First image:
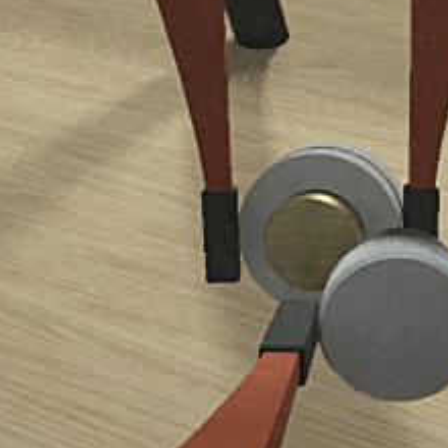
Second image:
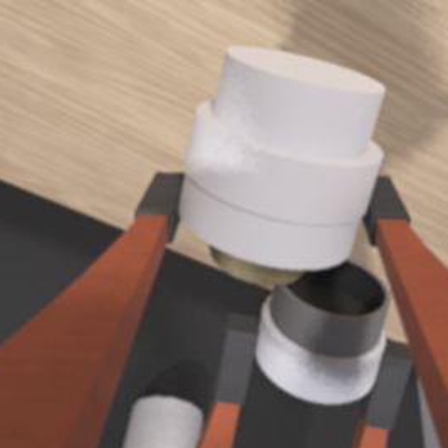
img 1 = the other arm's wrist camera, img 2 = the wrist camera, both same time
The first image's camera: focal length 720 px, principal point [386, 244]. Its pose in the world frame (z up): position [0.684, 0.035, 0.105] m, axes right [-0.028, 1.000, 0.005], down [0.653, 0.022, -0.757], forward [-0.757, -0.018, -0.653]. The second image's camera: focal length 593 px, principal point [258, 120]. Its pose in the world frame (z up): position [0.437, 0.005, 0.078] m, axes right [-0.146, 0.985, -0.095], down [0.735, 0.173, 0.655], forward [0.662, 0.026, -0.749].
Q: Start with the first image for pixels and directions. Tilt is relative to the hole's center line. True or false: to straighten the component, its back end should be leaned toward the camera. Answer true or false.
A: true
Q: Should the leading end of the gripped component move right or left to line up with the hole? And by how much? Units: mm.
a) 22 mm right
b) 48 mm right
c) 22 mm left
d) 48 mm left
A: a
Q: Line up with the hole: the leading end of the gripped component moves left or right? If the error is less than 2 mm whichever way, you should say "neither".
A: right
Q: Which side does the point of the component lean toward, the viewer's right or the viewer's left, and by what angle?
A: The viewer's left, 4°
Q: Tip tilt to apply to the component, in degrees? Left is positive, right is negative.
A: -4°
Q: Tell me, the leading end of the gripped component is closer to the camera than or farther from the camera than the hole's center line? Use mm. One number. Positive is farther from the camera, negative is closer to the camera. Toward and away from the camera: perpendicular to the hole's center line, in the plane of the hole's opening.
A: -3
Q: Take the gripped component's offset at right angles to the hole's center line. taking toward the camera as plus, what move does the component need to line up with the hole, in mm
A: -3 mm
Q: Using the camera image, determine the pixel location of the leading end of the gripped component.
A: [311, 245]
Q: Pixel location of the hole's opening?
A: [399, 289]
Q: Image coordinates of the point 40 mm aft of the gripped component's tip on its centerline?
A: [336, 212]
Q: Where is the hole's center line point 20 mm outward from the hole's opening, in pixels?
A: [399, 262]
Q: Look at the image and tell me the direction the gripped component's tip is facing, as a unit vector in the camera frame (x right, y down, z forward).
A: [-0.08, 0.24, -0.97]
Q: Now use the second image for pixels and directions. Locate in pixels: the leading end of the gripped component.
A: [256, 258]
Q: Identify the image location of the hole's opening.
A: [333, 282]
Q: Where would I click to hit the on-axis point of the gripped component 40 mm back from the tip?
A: [297, 99]
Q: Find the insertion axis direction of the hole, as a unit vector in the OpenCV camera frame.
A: [-0.17, 0.94, 0.30]
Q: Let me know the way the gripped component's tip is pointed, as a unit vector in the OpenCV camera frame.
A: [-0.23, 0.94, 0.25]
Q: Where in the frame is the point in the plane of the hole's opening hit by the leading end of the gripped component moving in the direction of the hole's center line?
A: [250, 286]
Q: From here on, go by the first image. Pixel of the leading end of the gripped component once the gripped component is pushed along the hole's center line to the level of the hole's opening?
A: [307, 255]
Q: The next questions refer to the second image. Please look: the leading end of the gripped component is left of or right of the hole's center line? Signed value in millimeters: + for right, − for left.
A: -20
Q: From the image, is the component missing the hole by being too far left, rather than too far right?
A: Yes
